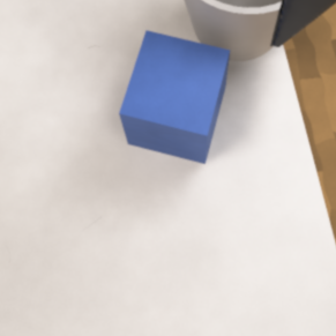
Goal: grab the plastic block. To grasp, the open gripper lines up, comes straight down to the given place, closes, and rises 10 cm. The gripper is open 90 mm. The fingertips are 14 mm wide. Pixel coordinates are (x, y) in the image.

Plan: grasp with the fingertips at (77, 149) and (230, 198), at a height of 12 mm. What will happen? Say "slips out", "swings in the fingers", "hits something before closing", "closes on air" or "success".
closes on air
